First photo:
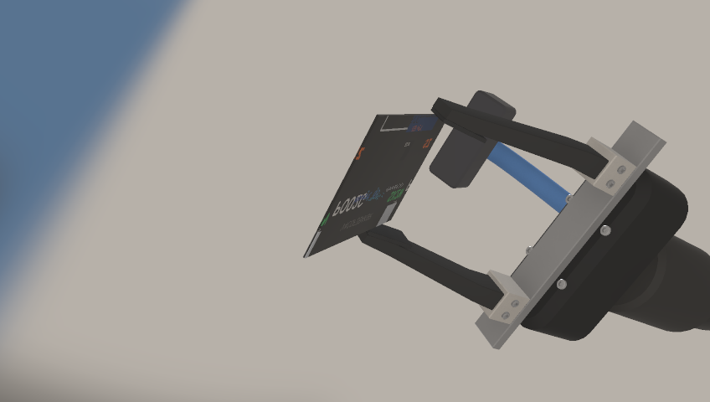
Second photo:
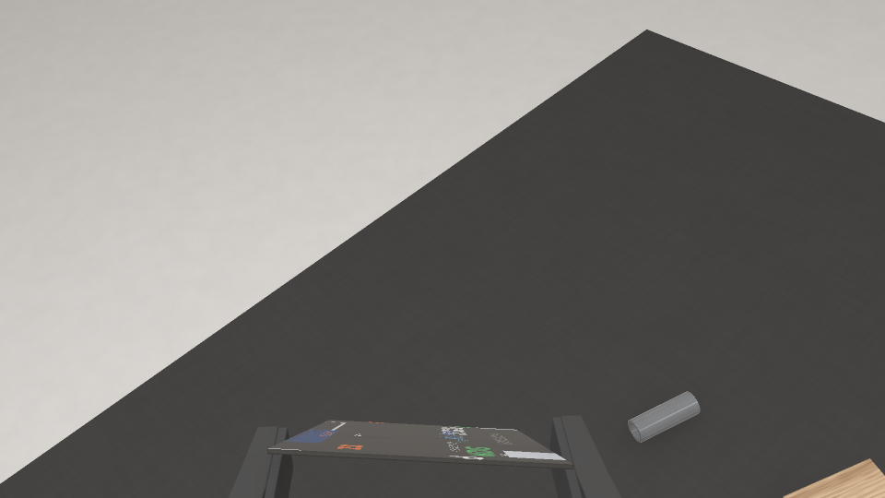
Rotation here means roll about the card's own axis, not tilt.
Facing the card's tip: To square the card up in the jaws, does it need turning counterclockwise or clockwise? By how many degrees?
5 deg clockwise
